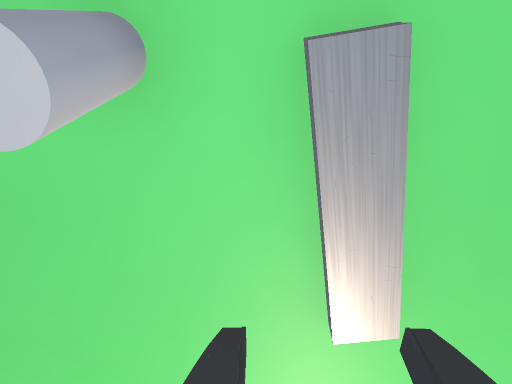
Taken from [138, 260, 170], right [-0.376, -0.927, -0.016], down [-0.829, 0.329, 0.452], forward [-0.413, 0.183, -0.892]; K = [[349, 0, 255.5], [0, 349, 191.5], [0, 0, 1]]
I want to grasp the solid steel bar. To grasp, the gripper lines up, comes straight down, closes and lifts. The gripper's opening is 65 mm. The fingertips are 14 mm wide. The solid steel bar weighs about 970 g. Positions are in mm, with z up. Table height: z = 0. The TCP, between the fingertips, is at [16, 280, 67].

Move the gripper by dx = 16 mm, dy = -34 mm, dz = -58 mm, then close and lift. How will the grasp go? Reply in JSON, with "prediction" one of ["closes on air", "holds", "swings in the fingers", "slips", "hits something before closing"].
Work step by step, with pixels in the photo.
Open fingertips: [297, 211] and [420, 211]
Their height above the table: 8 mm
Way in: clear.
The fingers overlap it by 9 mm from their tips.
Width at the pads: 43 mm
Once gripped, the pads press on it about 10° from head-on.
Weight: about 970 g
Center of mass: [359, 212], 0 mm horizontally from the middle of where it's gripped
The pads can hold that.
Answer: {"prediction": "holds"}

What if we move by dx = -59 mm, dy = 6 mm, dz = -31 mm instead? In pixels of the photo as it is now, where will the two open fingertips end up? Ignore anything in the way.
[278, 364] and [392, 365]

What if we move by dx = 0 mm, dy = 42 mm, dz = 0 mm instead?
[159, 361] and [306, 362]
